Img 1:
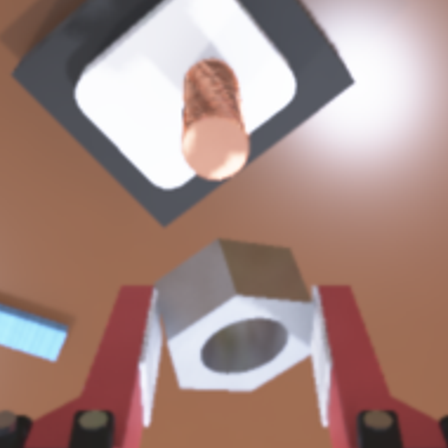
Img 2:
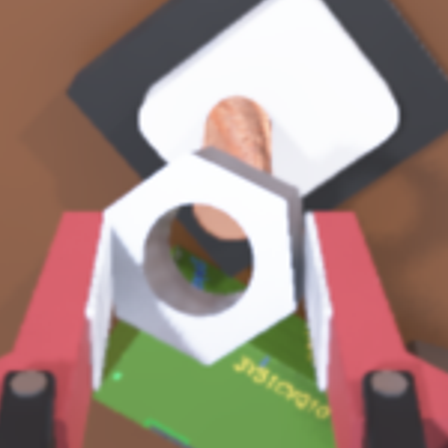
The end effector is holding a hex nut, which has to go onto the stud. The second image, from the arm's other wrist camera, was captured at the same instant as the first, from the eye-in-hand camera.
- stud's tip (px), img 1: (215, 148)
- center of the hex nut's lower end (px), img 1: (226, 289)
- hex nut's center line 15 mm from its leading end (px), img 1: (242, 339)
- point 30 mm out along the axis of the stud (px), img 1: (218, 196)
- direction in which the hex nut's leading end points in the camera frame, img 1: [-0.25, -0.70, 0.67]
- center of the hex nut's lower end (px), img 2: (220, 242)
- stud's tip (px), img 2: (233, 205)
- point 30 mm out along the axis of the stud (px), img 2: (229, 265)
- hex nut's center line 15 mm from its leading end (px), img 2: (200, 257)
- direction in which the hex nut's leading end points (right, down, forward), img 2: [0.25, -0.09, 0.97]
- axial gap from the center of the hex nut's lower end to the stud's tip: 48.5 mm
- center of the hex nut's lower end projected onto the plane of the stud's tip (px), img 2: (228, 146)
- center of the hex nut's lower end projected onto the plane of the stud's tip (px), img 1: (220, 197)
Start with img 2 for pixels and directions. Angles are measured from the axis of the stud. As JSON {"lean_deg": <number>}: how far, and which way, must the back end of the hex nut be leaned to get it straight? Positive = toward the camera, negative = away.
{"lean_deg": -16.0}
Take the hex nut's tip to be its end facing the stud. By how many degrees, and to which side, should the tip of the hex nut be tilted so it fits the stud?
12.5° to the left
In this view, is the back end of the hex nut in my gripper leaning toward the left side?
Yes
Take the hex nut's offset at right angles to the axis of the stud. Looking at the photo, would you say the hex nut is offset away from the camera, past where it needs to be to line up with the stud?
No
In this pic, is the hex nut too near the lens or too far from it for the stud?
Too near
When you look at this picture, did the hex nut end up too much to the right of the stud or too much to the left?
left
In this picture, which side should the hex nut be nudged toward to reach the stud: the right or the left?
It should be nudged toward the right.
